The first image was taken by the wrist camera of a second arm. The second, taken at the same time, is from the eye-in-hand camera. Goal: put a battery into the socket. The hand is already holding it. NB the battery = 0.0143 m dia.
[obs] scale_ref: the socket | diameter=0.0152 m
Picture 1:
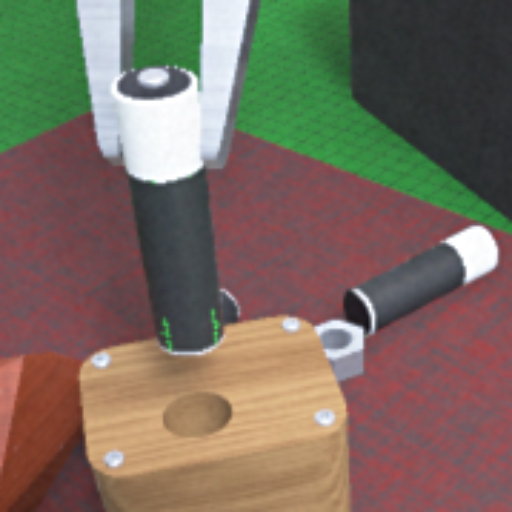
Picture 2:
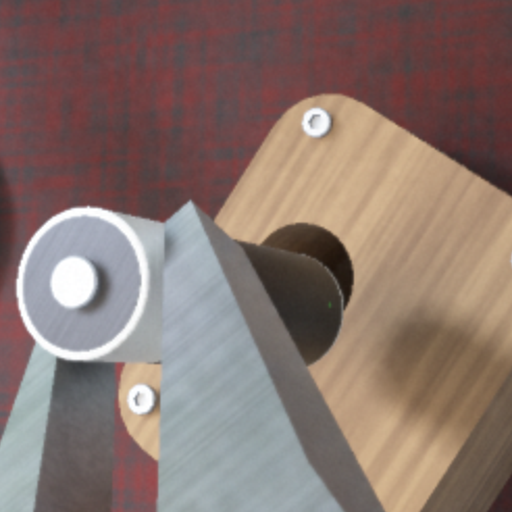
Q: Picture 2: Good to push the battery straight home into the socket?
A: Not yet. Move the battery 4 mm toward the top of the picture and 6 mm away from the viewer. Then slide it straight in.
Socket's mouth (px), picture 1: (197, 414)
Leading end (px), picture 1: (190, 335)
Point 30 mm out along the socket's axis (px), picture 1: (173, 292)
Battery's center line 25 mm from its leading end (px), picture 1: (174, 223)
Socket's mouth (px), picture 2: (299, 279)
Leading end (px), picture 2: (290, 311)
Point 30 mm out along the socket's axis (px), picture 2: (206, 254)
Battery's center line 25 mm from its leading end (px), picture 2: (199, 299)
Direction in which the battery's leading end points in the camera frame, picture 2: [0.42, 0.17, 0.89]
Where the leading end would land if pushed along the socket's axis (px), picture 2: (332, 320)
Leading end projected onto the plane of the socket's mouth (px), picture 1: (201, 393)
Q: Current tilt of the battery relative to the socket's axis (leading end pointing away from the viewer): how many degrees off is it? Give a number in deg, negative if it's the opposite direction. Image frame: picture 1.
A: 1
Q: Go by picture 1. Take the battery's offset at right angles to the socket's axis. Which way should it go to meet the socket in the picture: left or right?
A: Left
